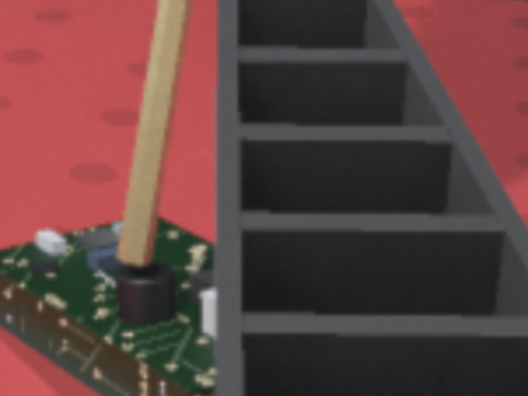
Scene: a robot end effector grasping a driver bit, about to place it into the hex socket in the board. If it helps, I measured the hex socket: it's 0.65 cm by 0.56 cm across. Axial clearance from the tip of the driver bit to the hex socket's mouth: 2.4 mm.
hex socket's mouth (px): (144, 270)
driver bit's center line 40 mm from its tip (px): (168, 47)

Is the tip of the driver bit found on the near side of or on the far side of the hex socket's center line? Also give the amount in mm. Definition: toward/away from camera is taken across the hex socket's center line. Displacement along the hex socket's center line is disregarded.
near side, 1.8 mm
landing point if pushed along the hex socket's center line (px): (133, 274)
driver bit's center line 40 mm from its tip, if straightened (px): (126, 50)

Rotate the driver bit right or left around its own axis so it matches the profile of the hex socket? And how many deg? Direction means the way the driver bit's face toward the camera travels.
Hard to tell from this view: probably between 24 deg left and 25 deg right. A closer look or another angle would help.

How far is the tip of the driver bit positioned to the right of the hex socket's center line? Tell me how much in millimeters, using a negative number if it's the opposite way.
-2.1

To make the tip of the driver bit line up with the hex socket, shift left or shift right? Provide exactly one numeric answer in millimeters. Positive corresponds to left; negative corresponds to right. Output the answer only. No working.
-2.1
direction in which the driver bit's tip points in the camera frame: [-0.16, 0.99, -0.01]

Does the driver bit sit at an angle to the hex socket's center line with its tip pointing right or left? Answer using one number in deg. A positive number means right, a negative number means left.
-11

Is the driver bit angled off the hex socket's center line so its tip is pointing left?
yes
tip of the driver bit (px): (133, 262)

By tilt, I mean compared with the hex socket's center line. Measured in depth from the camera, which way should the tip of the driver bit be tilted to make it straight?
Away from the camera

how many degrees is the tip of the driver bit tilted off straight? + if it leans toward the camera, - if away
+8°
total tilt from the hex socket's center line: 14 deg
